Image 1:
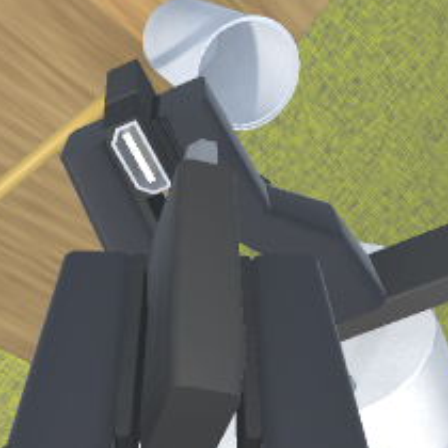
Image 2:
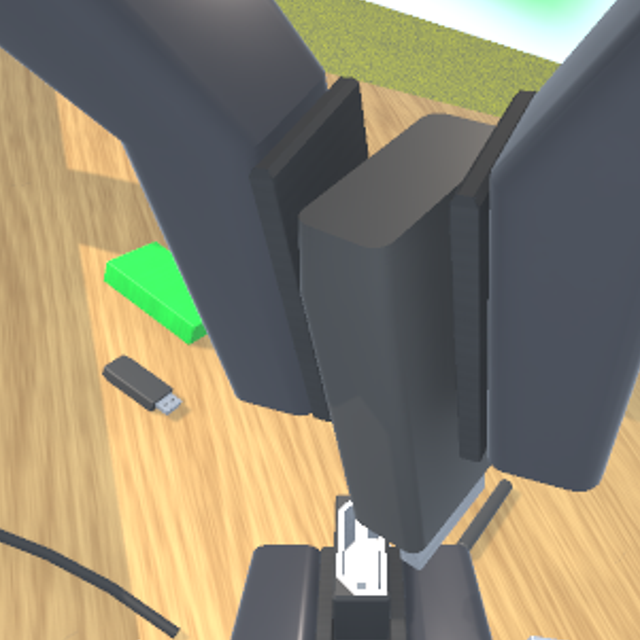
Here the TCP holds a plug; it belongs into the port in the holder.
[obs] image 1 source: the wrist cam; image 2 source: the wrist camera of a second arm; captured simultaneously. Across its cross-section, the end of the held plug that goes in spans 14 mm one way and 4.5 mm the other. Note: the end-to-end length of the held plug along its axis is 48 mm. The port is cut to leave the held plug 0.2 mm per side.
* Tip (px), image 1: (193, 169)
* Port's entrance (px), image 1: (139, 160)
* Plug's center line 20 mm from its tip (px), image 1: (191, 256)
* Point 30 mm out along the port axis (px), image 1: (139, 270)
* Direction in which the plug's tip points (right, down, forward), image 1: [0.01, -0.55, 0.83]
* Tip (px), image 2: (438, 519)
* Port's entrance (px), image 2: (361, 542)
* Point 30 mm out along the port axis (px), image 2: (361, 368)
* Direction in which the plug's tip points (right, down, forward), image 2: [0.12, 0.67, 0.73]
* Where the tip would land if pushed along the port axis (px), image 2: (434, 553)
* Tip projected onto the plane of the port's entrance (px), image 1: (190, 148)
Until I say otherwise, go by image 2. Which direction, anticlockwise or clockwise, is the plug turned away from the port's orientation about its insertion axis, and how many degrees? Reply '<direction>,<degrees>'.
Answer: clockwise,38.8
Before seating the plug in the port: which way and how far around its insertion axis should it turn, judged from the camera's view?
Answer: counterclockwise 38.8°
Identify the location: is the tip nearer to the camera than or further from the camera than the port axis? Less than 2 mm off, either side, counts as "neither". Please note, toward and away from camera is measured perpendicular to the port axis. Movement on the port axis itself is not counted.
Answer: neither
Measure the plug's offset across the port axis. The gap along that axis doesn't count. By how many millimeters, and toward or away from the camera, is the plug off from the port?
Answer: 1.0 mm toward the camera.
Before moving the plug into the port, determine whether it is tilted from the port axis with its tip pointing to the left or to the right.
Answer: Right
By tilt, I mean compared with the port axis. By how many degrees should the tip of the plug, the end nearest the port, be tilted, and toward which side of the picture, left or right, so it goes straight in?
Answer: 6.7° to the left
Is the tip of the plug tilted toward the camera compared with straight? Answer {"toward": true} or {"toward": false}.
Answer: {"toward": false}
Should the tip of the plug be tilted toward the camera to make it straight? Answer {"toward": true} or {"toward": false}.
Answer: {"toward": true}
